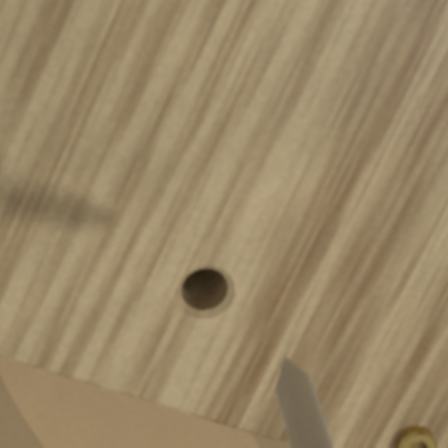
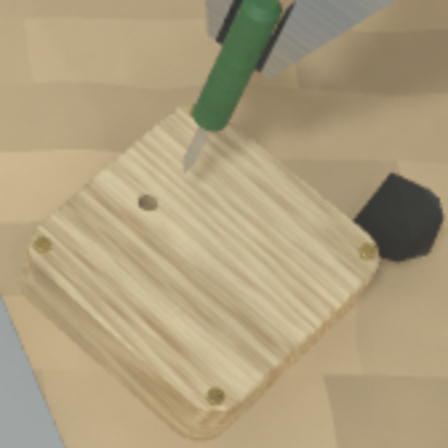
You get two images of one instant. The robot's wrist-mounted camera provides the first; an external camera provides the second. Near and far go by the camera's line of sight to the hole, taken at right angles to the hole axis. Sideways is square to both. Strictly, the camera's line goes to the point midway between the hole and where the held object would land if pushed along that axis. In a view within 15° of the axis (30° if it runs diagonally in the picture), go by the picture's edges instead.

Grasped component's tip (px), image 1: x=286, y=359
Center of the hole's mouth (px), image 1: x=205, y=292
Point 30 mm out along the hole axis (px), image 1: x=249, y=443
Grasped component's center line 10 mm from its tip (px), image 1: x=302, y=414
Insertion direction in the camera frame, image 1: [-0.17, -0.35, 0.92]
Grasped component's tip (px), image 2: x=184, y=172
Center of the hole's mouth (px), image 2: x=148, y=201
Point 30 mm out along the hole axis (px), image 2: x=171, y=142
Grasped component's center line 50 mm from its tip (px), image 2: x=238, y=57
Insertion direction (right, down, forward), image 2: [-0.07, 0.48, 0.87]
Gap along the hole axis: 25.4 mm
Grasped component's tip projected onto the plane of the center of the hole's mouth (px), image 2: x=164, y=221
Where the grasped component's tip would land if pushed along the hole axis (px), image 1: x=244, y=242
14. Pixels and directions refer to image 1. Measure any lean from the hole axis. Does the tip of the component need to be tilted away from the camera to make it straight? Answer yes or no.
no
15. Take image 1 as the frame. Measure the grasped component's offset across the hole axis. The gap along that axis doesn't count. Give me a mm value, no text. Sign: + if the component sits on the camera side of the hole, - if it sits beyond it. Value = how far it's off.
4.5
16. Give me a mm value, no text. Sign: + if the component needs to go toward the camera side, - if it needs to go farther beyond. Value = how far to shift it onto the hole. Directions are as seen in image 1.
-4.5
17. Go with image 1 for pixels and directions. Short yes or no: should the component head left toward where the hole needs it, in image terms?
Yes
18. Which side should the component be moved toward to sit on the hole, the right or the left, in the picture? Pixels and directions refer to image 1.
left
